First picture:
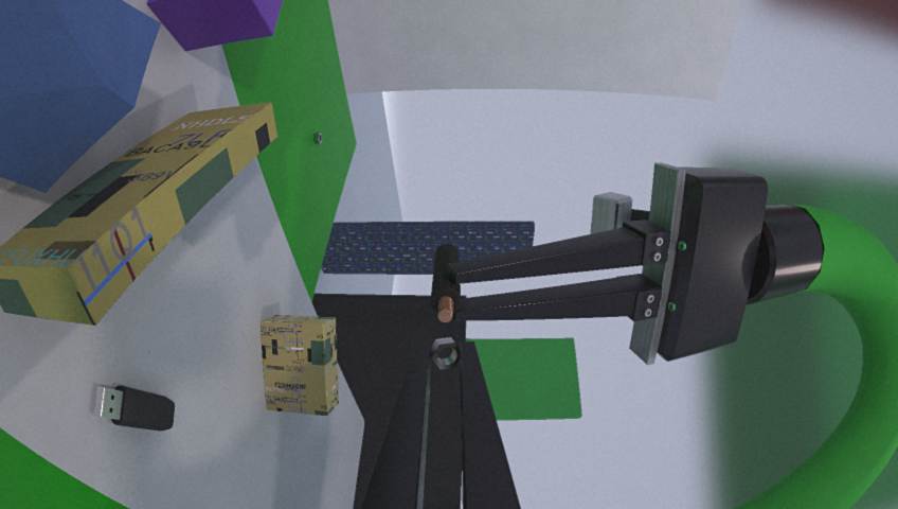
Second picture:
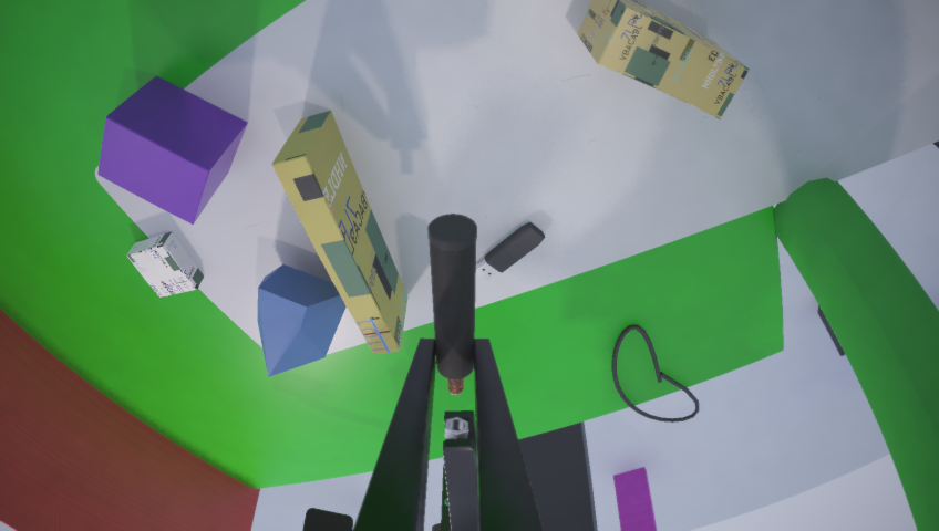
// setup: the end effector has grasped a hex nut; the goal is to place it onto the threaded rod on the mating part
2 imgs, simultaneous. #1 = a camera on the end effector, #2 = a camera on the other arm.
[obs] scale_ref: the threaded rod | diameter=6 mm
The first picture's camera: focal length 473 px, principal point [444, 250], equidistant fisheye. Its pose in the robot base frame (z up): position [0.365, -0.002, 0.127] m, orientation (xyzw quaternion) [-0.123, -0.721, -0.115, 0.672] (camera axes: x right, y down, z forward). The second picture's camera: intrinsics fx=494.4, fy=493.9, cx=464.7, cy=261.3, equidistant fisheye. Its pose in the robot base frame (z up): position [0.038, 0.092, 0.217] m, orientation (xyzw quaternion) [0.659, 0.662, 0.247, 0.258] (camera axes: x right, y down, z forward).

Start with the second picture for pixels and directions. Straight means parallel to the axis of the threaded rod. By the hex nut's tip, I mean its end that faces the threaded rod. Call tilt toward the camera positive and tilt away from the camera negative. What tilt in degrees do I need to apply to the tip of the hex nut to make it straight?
+15°
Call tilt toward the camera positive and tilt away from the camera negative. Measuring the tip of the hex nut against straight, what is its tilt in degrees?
-15°
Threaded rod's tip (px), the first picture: [445, 316]
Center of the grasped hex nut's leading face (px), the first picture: [443, 350]
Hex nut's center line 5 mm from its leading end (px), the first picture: [447, 355]
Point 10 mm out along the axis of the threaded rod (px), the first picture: [444, 328]
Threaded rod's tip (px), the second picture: [455, 388]
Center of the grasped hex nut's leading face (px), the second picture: [457, 425]
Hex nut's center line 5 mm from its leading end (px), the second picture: [455, 433]
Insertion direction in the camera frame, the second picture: [0.00, -0.78, -0.63]
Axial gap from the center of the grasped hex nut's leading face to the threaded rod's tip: 26.0 mm
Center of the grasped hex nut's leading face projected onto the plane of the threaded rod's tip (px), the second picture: [456, 388]
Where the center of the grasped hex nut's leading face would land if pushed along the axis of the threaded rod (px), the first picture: [444, 316]
